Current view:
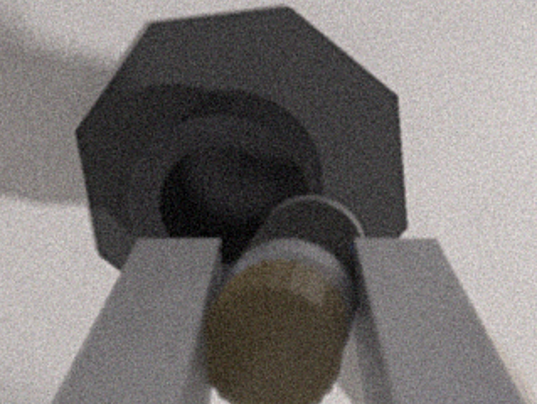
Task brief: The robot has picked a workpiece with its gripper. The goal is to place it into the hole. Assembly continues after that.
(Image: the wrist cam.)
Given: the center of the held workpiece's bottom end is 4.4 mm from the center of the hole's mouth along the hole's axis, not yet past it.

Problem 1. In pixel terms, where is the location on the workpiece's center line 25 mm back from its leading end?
(296, 286)

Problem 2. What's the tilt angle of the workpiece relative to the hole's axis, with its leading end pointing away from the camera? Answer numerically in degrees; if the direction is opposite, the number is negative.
0

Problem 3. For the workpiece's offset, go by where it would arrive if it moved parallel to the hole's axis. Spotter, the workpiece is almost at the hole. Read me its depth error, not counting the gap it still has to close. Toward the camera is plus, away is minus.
-1.2 mm

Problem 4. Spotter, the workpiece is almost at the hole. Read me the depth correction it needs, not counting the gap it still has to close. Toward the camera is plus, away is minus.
+1.2 mm

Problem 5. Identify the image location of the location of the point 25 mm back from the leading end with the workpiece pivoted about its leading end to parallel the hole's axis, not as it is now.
(309, 291)

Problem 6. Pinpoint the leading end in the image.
(313, 244)

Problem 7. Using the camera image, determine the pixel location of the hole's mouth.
(219, 206)

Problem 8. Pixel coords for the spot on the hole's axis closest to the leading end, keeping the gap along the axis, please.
(216, 212)

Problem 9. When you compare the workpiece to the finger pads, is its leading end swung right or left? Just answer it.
Right

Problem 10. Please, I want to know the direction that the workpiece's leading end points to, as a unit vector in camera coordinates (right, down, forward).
[0.15, -0.26, 0.95]

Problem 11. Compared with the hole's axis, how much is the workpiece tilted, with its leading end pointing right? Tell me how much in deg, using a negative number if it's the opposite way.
6

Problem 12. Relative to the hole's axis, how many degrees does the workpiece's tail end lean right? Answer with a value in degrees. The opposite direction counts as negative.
-6

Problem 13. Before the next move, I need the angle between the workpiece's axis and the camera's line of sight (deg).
18

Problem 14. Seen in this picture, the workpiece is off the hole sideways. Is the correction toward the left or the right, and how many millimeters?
Toward the left, 20.7 mm

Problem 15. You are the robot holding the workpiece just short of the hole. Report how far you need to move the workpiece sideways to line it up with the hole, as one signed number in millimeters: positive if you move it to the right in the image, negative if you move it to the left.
-20.7 mm

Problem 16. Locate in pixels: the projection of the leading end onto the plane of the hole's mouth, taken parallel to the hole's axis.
(313, 237)
